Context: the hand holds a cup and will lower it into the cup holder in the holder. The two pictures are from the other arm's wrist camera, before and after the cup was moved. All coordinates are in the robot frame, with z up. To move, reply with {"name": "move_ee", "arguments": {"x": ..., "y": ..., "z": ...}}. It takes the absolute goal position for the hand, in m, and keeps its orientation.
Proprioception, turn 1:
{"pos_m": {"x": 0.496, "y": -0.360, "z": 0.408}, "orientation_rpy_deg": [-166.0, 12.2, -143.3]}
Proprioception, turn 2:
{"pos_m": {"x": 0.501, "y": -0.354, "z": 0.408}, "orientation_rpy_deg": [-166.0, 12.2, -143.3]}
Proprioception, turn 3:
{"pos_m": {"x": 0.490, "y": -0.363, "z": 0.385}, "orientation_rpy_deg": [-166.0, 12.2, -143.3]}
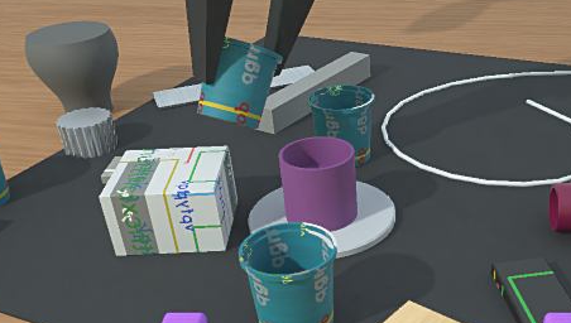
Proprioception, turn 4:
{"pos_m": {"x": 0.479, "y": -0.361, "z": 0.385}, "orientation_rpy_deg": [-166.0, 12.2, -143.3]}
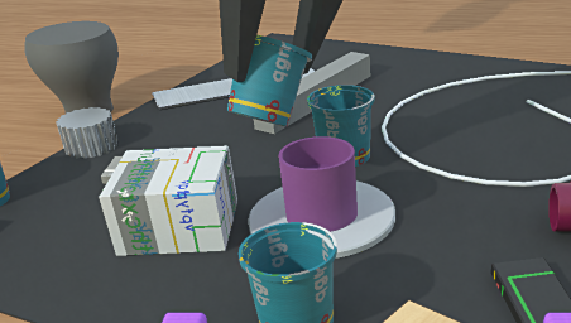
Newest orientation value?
[-166.0, 12.2, -143.3]
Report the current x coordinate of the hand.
0.479
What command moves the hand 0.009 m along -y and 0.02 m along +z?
{"name": "move_ee", "arguments": {"x": 0.479, "y": -0.370, "z": 0.405}}
